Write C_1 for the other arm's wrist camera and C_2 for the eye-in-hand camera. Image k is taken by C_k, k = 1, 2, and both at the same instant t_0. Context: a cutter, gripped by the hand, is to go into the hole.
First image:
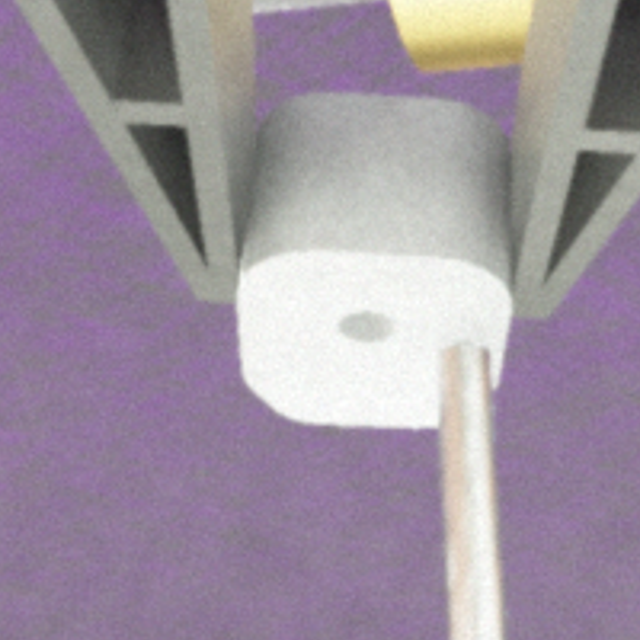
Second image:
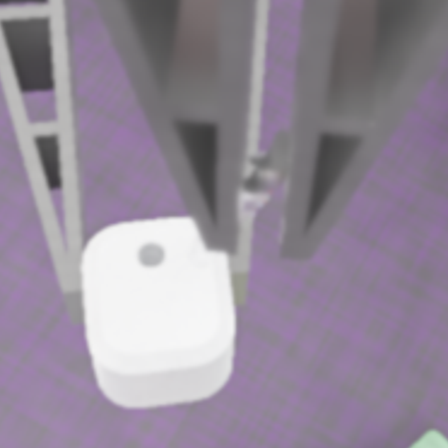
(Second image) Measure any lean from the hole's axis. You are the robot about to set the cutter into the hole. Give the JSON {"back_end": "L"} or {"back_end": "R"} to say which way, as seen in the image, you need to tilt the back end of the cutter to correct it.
{"back_end": "L"}

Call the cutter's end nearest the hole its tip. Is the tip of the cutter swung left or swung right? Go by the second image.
It's swung left.

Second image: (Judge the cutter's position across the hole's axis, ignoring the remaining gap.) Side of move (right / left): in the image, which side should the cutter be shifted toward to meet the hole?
Left

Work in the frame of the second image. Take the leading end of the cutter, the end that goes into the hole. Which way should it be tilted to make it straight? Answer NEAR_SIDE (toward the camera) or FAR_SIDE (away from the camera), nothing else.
NEAR_SIDE

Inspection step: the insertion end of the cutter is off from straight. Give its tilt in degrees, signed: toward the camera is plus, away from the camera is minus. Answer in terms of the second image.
-17°
